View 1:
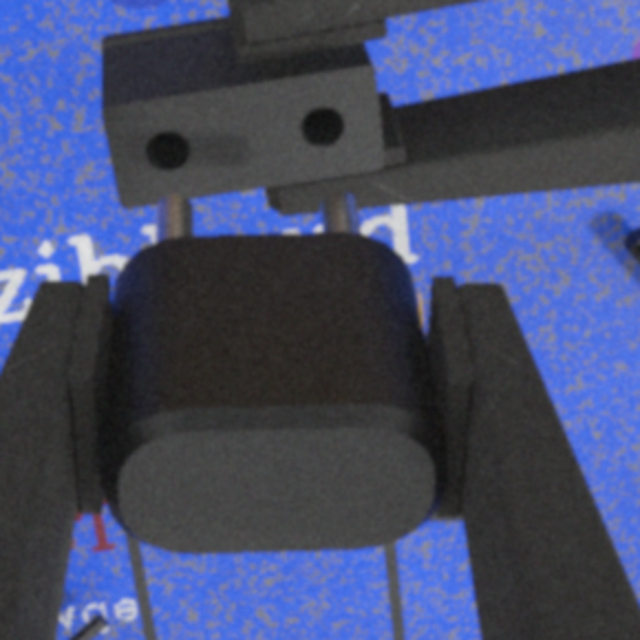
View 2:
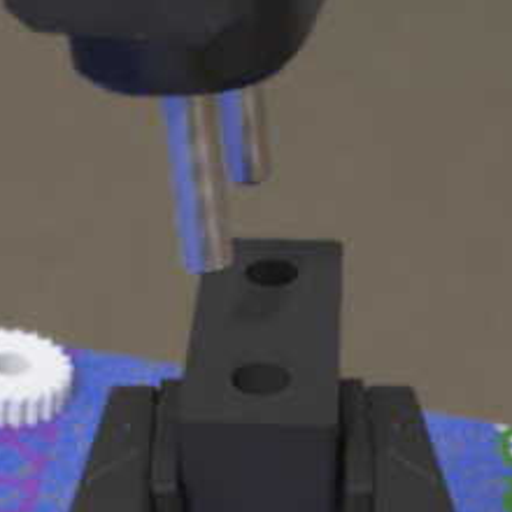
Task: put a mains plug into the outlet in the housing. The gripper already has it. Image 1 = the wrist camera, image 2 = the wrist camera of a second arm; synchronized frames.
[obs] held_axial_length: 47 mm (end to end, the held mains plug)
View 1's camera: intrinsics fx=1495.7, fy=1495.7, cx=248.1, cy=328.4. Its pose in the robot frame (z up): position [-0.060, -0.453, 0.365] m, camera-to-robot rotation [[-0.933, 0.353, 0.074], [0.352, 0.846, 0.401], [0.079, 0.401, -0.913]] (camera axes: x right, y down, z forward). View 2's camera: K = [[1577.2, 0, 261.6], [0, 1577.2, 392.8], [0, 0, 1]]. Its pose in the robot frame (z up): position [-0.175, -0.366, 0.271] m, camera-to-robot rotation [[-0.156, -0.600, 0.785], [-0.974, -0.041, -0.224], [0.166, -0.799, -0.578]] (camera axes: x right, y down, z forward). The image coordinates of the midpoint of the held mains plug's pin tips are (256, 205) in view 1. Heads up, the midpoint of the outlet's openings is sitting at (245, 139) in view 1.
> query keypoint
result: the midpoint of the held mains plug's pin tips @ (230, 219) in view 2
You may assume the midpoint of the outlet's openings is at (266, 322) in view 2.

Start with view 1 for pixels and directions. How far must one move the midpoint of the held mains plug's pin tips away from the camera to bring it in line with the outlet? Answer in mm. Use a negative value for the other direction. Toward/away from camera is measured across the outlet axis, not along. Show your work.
View 1: tip at (256, 205), outlet at (245, 139)
View 2: tip at (230, 219), outlet at (266, 322)
Let g be the gap along the axis, d the offset away from view 1's camera, and s the offset to the right in view 1
s ≈ -0.1 mm
In view 1 it looks 7.8 mm out along the axis: 0.45 g + 0.89 d = 7.8
In view 2 it looks 9.4 mm out along the axis: 0.85 g + 0.01 d - 0.53 s = 9.4
Solving: g = 11.0 mm, d = 3.2 mm
Final answer: -3.2
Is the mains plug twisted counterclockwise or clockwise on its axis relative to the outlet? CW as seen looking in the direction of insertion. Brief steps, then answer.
Across its tip, its midline runs from (157, 208) to (355, 203)
Matched to the outlet, that would run from (158, 218) to (355, 193)
So it's rolled about 7° clockwise
Final answer: clockwise
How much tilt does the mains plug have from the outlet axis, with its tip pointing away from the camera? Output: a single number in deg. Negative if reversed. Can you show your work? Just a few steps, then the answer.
If it were straight, the mains plug would be seen about 29° from end-on
It's seen about 35° from end-on
Its tail end leans 35 - 29 = 6° away from the camera, so its tip points towards the camera
Final answer: -6
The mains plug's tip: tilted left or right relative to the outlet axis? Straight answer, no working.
right
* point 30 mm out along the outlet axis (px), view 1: (269, 267)
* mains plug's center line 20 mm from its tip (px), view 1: (264, 313)
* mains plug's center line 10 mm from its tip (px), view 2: (219, 115)
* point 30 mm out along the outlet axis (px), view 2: (266, 19)
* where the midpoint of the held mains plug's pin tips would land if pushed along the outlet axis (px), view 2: (232, 321)
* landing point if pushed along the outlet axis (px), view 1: (248, 162)
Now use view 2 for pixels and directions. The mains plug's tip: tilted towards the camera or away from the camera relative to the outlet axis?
towards
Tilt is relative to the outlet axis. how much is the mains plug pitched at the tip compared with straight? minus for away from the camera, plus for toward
+4°
